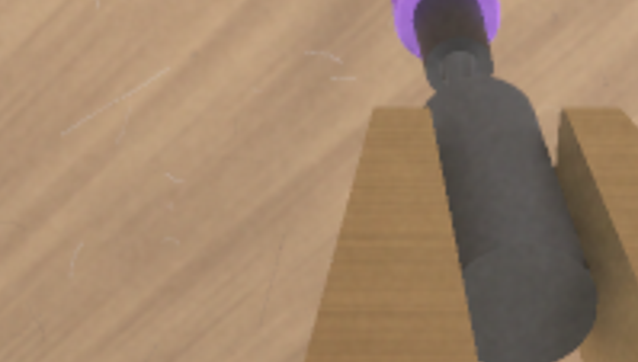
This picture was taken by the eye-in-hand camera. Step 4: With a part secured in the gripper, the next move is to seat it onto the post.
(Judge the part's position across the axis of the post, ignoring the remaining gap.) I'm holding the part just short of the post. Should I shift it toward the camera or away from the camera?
I should shift it away from the camera.

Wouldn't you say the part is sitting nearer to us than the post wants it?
Yes
